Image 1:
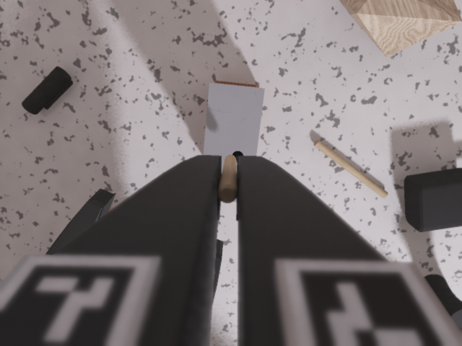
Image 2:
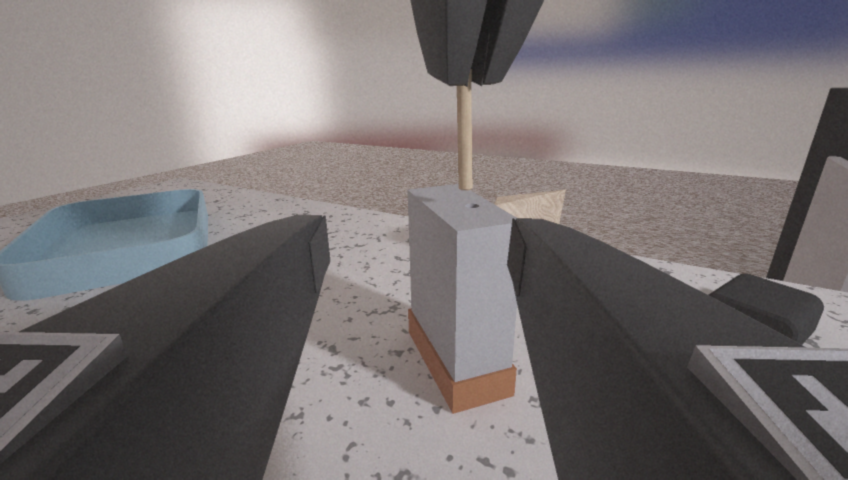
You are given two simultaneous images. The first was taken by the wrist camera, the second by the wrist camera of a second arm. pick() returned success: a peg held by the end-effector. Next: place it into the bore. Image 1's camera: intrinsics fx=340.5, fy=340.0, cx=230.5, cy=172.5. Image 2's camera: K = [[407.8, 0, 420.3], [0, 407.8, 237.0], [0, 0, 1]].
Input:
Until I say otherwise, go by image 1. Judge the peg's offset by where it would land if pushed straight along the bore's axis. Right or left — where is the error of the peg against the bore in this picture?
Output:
Left
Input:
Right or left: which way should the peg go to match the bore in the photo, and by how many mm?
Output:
Right, 3 mm
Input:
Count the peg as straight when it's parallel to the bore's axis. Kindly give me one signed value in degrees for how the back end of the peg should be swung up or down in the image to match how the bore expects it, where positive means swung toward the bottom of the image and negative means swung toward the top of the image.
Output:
+4°
